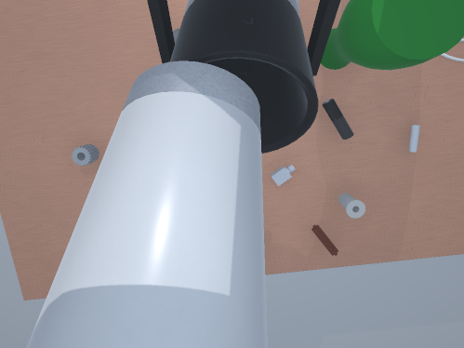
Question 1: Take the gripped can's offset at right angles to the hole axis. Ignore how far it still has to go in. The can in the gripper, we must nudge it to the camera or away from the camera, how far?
Away from the camera, 2.5 mm.
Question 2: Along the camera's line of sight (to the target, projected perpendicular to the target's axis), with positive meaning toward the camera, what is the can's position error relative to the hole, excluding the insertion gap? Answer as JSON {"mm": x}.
{"mm": 2.5}
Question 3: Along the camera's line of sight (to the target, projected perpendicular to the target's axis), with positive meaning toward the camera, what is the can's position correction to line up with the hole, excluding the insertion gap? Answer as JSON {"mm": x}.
{"mm": -2.5}
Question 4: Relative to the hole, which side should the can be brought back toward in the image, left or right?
Right
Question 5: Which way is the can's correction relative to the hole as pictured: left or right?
Right
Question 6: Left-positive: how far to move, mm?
-13.5 mm
